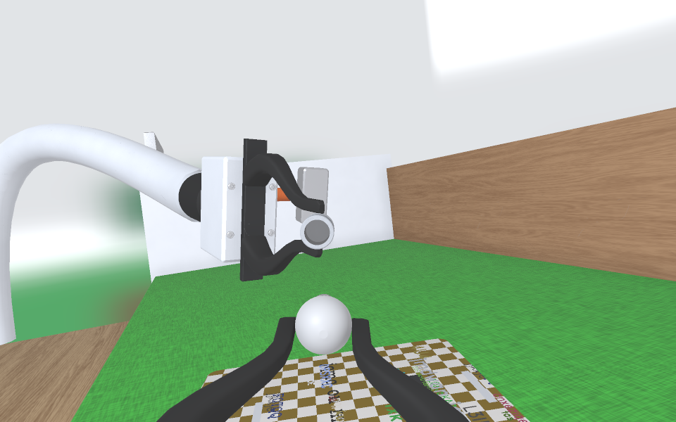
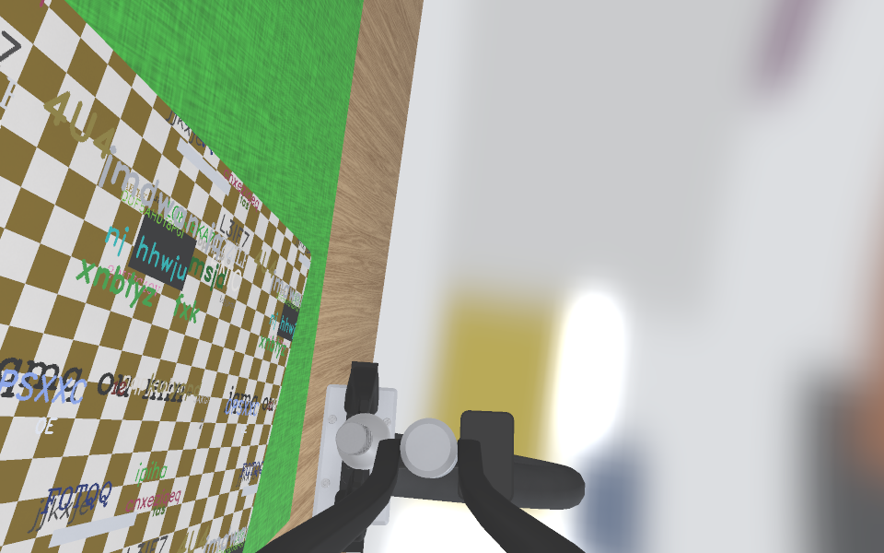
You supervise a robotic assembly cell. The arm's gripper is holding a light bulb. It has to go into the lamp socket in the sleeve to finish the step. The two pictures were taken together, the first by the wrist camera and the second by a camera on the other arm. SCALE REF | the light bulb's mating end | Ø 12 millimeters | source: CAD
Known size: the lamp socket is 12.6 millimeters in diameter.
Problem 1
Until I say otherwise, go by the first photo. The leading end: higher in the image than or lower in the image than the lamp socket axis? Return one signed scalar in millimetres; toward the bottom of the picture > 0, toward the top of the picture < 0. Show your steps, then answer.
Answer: Leading end at [323, 306], lamp socket at [317, 232]
Gap along the axis ≈ 16.5 mm
Pushed straight in, it lands at [324, 296]
Its miss has a component of 64.5 px toward the bottom of the picture
Scale that way ≈ 2.0 px/mm
Offset = 64.5 / 2.0 = 32.2 mm
Answer: 32.2

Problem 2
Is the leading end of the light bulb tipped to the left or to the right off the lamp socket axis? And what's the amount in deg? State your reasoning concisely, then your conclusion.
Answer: Leading end at [323, 306]
30 mm back along its center line: [323, 328]
If it were straight, that would be at [321, 328]
The difference has a component of 1.6 px to the right
At about 2.6 px/mm, that's 1.6 / 2.6 = 0.6 mm
Its back end leans asin(0.6 / 30) = 1° that way, so its leading end points to the left
Answer: left, 1°
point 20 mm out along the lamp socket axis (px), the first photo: [315, 237]
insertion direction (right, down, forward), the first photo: [0.00, -0.05, 1.00]
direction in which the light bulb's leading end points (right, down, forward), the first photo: [-0.02, -0.05, 1.00]
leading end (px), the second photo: [350, 437]
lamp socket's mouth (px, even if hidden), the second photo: [433, 451]
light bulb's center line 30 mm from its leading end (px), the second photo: [366, 441]
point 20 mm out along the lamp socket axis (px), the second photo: [437, 453]
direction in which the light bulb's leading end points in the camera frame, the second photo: [-0.06, -0.34, -0.94]
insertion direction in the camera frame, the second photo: [-0.06, -0.35, -0.93]
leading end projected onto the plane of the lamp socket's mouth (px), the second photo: [340, 434]

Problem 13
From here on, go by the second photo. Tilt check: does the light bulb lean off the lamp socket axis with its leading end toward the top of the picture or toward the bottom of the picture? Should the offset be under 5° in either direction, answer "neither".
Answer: neither

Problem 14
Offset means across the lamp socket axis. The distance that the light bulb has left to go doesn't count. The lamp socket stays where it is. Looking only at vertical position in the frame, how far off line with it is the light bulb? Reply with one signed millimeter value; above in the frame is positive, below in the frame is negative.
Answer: +5.6 mm
